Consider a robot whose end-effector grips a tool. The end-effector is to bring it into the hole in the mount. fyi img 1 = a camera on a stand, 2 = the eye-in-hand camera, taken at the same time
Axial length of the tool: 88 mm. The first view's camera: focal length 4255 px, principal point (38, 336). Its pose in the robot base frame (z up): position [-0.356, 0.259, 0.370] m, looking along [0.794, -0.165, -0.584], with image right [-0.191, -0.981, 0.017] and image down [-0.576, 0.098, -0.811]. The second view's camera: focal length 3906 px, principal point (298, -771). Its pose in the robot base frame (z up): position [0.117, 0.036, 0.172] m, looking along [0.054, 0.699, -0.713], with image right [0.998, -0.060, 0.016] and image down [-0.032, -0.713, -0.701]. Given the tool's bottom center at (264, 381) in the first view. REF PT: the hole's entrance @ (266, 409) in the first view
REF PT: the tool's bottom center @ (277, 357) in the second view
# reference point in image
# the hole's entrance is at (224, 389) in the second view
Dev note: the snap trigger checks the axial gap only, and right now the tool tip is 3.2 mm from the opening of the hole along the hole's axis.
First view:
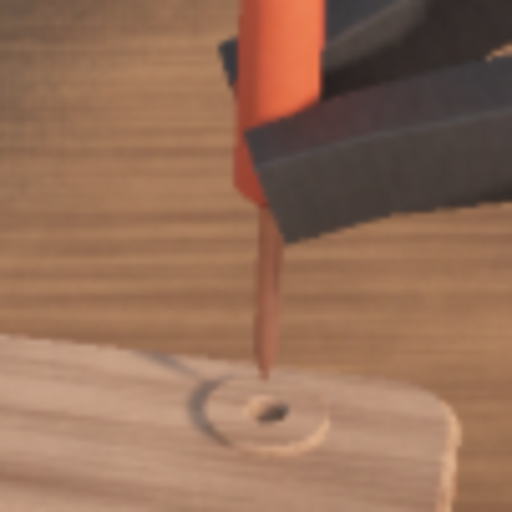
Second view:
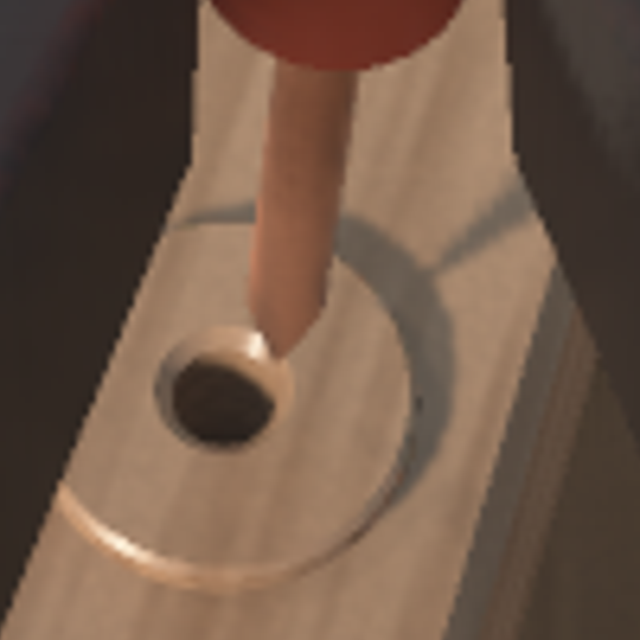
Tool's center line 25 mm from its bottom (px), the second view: (318, 63)
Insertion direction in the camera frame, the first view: [-0.02, 0.81, 0.58]

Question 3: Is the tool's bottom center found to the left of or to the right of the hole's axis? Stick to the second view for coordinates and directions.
Right

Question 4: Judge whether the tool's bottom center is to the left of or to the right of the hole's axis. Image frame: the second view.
Right
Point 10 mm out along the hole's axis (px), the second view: (224, 281)

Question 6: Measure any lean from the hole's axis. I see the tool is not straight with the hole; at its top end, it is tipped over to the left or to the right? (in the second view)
It is tipped to the right.
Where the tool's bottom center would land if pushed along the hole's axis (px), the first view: (263, 399)
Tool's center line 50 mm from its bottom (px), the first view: (278, 79)
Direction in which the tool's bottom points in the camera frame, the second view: [-0.07, 0.70, 0.71]
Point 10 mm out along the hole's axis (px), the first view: (269, 353)
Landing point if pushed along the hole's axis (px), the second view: (276, 390)
